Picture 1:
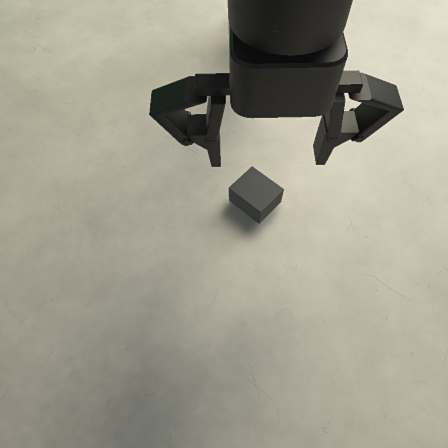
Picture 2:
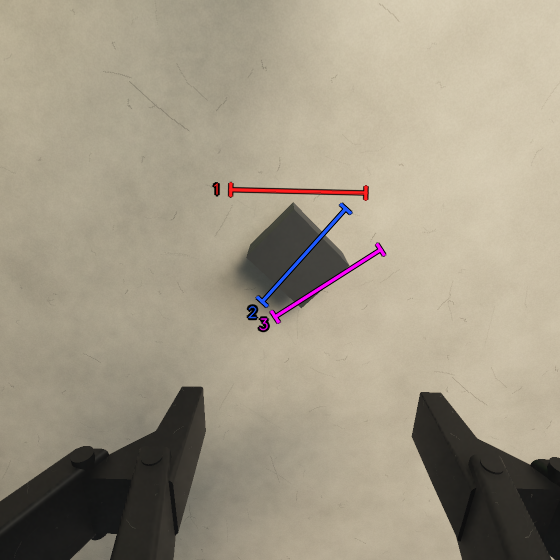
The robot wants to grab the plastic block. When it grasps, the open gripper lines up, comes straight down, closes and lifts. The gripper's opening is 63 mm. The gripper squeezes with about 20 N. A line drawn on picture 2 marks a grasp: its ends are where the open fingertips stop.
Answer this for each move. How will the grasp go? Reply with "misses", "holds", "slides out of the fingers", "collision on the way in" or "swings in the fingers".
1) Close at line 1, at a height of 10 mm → slides out of the fingers
